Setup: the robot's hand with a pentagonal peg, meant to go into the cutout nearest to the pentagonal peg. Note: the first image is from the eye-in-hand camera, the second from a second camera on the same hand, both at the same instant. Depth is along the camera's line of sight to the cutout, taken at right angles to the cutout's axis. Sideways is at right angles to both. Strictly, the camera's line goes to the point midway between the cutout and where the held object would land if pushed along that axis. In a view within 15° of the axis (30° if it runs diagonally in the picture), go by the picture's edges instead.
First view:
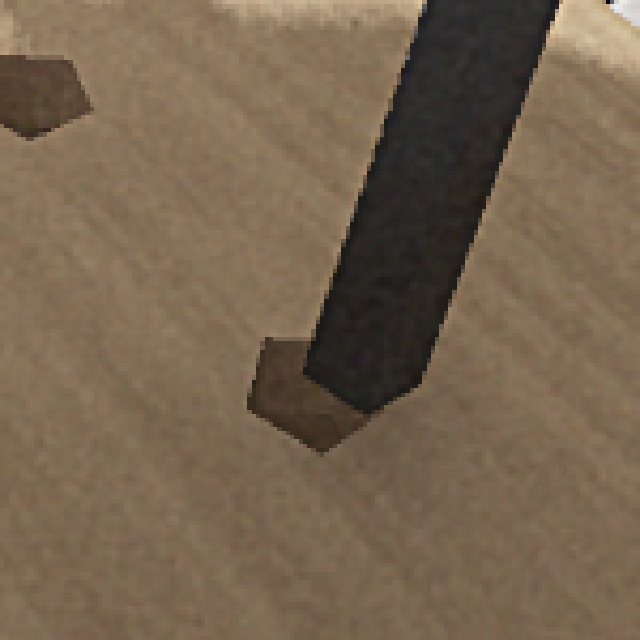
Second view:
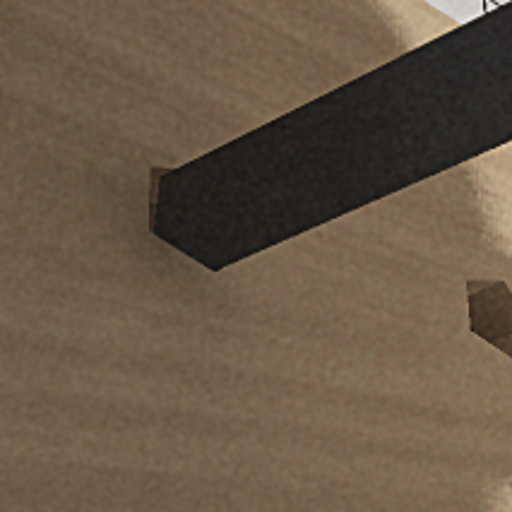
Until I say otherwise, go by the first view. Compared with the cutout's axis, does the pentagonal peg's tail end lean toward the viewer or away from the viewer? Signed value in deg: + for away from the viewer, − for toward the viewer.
3
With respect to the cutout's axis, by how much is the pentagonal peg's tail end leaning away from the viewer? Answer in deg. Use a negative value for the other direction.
3
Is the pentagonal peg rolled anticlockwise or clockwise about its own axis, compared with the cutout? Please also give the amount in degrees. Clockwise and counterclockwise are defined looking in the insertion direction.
Clockwise, 2°
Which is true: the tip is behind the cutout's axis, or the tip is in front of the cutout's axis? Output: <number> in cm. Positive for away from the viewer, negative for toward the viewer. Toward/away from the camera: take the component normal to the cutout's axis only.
0.08
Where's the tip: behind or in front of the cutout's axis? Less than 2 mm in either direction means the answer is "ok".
ok
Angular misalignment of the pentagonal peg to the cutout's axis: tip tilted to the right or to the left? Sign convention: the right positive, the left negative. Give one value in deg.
-3
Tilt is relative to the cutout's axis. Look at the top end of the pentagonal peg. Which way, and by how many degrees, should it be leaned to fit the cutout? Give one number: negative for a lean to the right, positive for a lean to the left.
+3°
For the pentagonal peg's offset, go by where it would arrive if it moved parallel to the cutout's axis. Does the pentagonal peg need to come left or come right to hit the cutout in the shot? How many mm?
Left, 2.2 mm
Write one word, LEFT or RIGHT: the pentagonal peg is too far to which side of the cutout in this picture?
RIGHT
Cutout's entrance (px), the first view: (313, 389)
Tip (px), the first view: (357, 367)
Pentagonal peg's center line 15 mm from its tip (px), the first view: (424, 174)
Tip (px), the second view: (198, 222)
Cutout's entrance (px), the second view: (200, 215)
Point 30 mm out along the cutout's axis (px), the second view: (502, 49)
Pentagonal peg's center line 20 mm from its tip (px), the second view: (394, 130)
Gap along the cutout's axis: 0.19 cm
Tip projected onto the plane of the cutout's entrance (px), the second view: (181, 231)
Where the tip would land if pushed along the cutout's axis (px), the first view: (351, 389)
